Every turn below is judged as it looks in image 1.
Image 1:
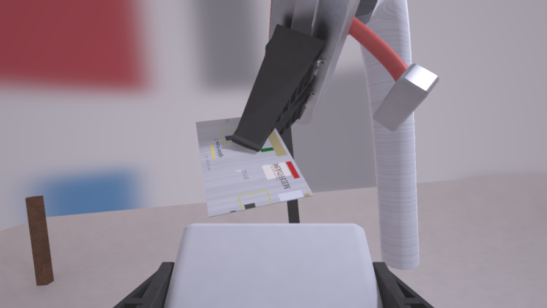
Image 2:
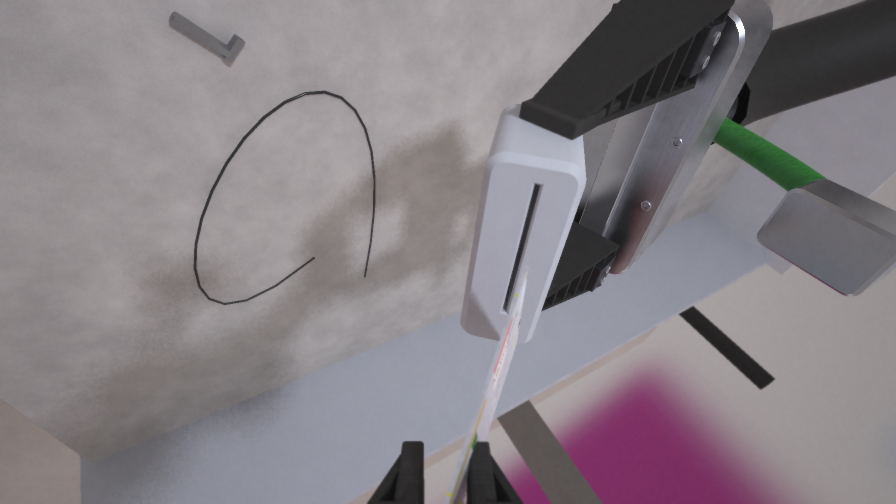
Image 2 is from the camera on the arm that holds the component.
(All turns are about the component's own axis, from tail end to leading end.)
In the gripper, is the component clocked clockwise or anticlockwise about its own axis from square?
Clockwise

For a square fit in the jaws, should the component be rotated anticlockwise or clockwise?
Anticlockwise
